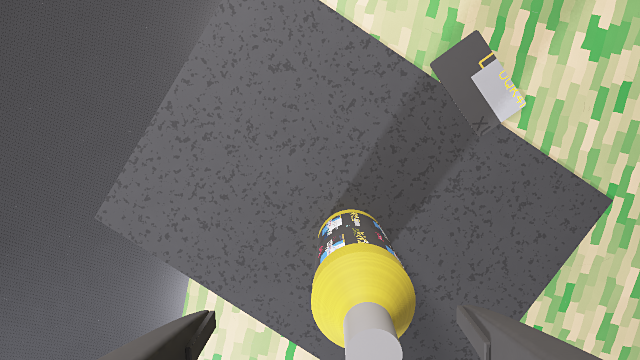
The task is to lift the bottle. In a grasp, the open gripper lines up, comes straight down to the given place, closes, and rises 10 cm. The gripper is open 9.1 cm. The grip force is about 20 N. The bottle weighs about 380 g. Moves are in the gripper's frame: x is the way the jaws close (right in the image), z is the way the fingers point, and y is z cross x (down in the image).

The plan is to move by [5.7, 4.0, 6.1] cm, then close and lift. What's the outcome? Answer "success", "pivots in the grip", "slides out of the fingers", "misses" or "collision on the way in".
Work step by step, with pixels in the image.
Open fingertips: [355, 330] and [521, 327]
Their height above the table: 16.8 cm
Way in: a finger hits the bottle at [355, 350].
Answer: collision on the way in

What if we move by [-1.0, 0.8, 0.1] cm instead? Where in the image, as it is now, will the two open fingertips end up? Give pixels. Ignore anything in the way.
[191, 337] and [427, 332]

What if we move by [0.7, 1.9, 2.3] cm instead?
[249, 333] and [453, 329]

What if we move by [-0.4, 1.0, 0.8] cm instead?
[214, 331] and [439, 327]

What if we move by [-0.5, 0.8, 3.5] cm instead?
[229, 299] and [420, 295]
